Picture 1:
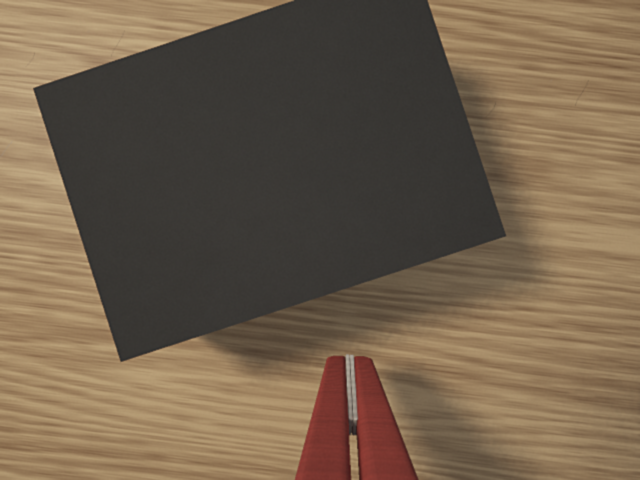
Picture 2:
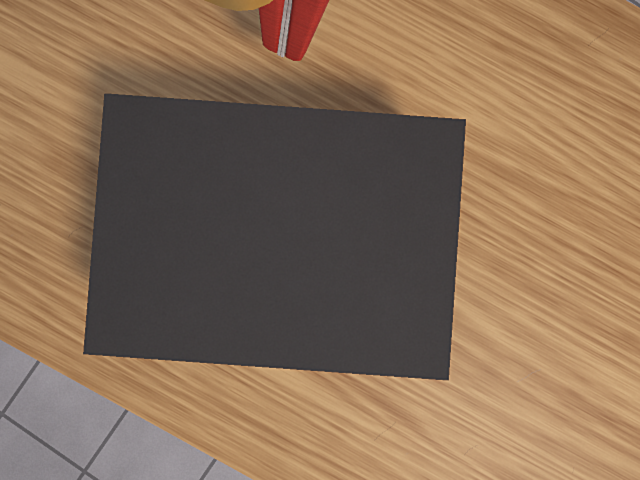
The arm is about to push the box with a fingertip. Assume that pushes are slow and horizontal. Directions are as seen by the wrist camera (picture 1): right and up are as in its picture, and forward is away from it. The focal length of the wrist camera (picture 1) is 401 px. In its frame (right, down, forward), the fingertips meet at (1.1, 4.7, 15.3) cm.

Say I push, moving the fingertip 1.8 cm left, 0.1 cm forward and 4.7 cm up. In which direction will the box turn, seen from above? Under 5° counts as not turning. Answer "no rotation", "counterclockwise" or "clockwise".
no rotation

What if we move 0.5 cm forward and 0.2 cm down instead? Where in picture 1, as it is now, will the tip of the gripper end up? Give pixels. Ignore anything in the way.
(348, 363)
